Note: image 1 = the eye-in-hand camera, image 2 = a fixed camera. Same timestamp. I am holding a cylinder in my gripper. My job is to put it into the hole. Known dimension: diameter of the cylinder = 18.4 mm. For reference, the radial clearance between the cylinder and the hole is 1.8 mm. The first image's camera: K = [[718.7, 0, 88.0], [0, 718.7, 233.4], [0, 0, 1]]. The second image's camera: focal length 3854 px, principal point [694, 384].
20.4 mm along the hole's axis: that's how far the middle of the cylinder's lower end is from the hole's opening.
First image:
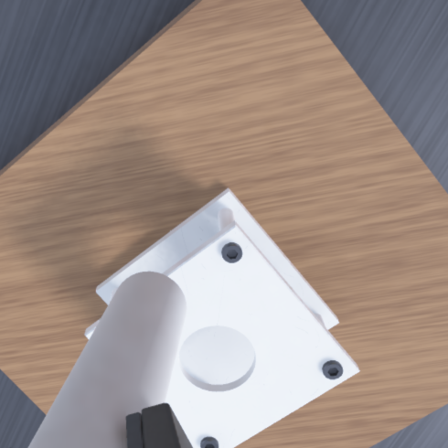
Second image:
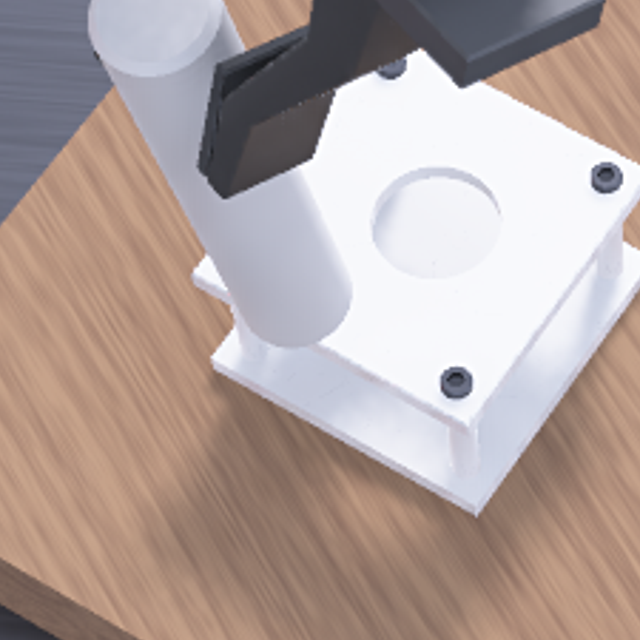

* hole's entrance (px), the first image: [217, 359]
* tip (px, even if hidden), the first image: [150, 304]
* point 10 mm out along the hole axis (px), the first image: [218, 378]
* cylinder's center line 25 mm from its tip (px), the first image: [135, 342]
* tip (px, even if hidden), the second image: [297, 297]
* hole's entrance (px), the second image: [435, 222]
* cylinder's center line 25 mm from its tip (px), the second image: [266, 236]
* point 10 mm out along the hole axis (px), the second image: [432, 191]
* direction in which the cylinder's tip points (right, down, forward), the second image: [0.10, 0.36, 0.93]
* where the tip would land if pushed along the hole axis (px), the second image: [309, 358]
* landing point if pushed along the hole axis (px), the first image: [153, 271]
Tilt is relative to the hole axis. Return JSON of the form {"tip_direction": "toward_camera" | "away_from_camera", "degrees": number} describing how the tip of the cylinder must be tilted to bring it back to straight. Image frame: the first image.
{"tip_direction": "toward_camera", "degrees": 8}
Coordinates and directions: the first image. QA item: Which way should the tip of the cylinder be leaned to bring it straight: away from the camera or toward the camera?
The tip should be leaned 8° toward the camera.
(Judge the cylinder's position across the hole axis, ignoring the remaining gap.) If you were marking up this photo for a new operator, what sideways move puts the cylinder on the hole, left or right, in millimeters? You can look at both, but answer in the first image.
Right, 17.6 mm
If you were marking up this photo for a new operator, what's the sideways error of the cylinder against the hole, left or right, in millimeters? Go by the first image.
Left, 17.6 mm
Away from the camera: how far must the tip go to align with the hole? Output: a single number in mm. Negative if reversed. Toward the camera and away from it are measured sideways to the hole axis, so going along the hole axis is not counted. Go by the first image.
27.8
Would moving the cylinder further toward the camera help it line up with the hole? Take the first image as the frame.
No
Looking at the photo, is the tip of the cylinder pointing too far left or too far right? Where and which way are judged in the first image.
It's pointing too far right.
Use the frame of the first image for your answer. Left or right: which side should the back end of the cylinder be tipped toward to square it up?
Right
